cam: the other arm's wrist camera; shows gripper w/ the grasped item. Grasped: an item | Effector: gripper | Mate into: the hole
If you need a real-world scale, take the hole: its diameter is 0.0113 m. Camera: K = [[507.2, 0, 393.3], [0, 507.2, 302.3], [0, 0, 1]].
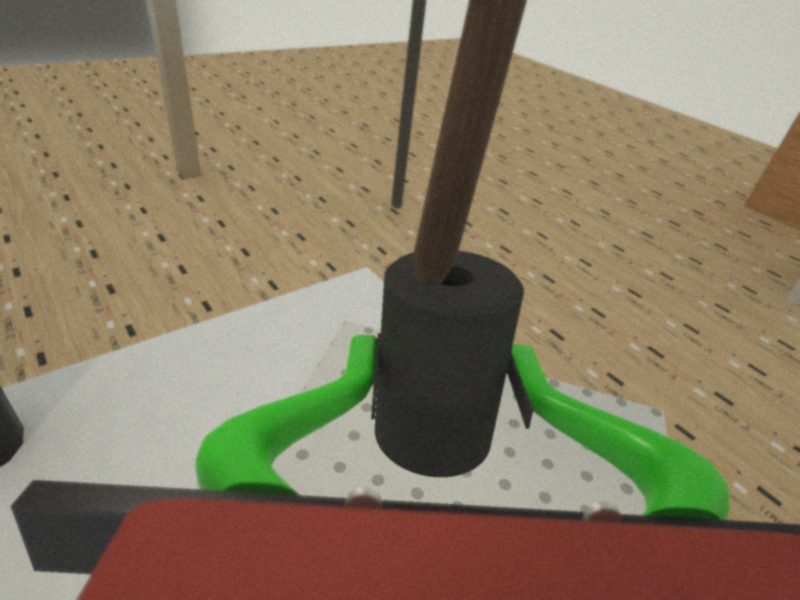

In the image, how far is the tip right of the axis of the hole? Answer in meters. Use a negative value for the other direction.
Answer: -0.004
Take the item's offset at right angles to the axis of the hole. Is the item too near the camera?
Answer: Yes
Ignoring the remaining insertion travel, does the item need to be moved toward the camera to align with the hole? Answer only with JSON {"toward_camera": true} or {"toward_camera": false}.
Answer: {"toward_camera": false}
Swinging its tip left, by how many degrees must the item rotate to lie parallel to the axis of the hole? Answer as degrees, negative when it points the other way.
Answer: -7
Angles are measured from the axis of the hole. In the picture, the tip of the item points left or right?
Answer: left
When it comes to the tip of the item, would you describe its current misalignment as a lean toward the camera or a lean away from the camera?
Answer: Away
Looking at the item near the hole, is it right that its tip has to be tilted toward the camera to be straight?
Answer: Yes
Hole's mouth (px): [450, 275]
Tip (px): [429, 277]
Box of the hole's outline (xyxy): [426, 264, 474, 286]
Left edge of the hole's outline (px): [426, 272]
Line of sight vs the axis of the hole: 65 degrees
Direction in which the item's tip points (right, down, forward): [-0.17, 0.83, 0.53]
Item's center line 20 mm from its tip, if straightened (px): [439, 185]
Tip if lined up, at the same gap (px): [452, 259]
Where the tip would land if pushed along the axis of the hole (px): [427, 294]
